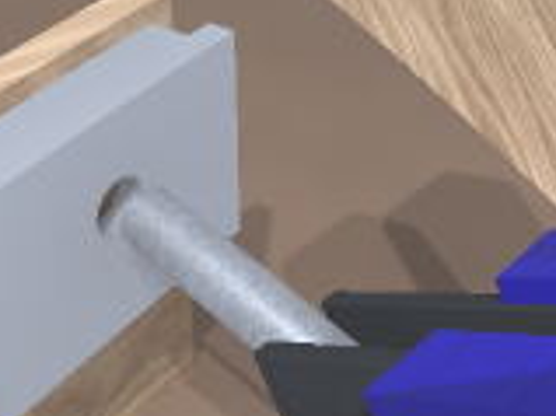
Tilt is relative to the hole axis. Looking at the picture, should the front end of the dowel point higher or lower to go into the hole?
lower
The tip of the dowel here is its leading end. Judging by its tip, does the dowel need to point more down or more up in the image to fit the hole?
down
